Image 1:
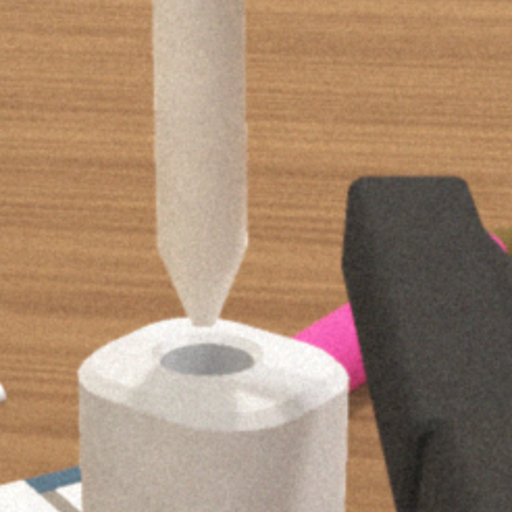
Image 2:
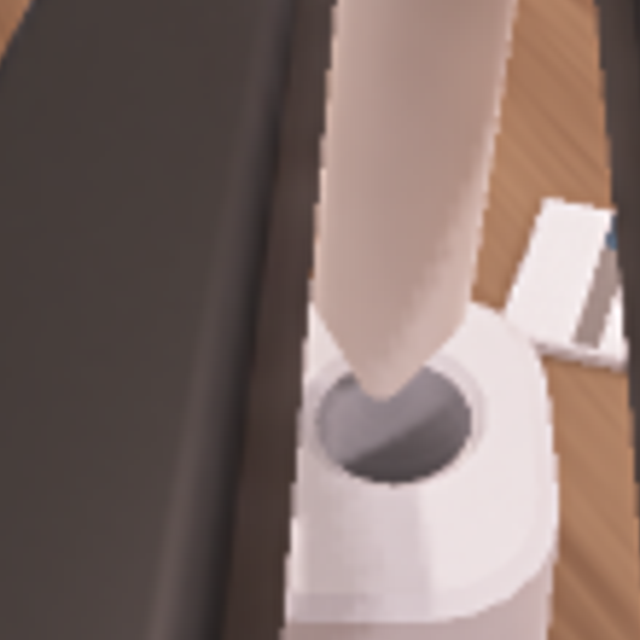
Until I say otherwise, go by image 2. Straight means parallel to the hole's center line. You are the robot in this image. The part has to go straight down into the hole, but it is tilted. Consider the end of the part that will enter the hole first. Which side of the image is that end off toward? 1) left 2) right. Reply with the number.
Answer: 1

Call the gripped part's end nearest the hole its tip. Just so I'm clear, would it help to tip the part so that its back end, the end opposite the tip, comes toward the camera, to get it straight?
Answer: Yes

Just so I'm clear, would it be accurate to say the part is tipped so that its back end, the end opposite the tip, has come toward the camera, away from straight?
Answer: No

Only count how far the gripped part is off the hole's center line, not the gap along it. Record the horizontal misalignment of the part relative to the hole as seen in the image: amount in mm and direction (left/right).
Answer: 1 mm left

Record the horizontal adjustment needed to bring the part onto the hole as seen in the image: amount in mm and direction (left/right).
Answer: 1 mm right
